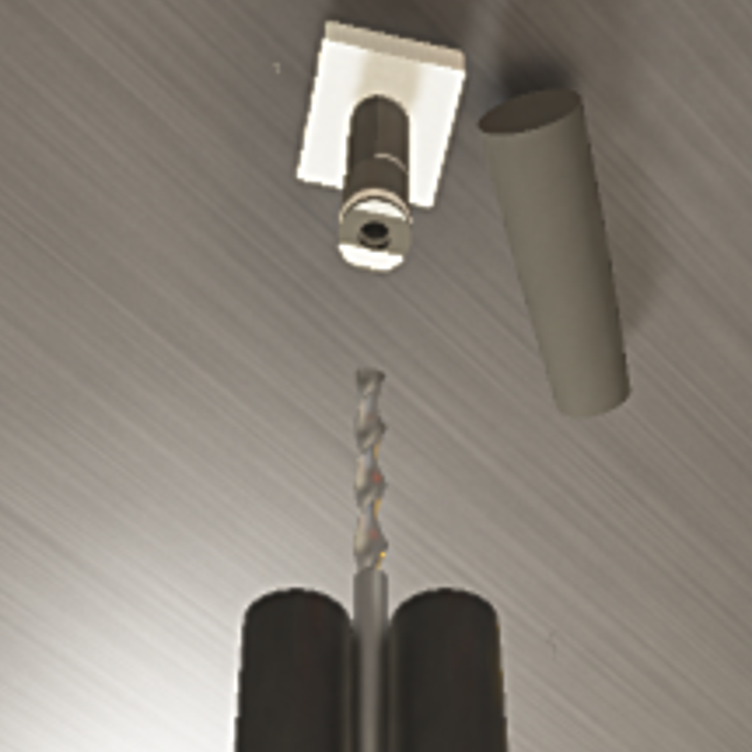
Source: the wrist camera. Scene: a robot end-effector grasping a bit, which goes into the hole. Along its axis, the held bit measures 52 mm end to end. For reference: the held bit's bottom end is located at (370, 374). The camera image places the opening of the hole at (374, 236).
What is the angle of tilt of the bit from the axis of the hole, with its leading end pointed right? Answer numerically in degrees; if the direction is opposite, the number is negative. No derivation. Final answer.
-1

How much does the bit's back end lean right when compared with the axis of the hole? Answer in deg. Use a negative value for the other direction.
1

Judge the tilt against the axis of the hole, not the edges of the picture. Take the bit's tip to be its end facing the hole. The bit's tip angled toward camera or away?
toward

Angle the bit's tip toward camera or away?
away

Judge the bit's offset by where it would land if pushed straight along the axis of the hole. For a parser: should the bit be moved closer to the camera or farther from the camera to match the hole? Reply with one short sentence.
It should be moved closer to the camera.

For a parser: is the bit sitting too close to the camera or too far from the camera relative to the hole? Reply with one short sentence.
It is too far from the camera.
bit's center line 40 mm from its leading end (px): (370, 679)
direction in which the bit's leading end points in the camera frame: [0.00, -0.76, 0.66]
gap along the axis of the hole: 26.5 mm
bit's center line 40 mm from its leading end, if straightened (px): (361, 612)
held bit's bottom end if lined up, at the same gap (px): (370, 345)
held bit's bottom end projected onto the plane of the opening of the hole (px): (375, 263)
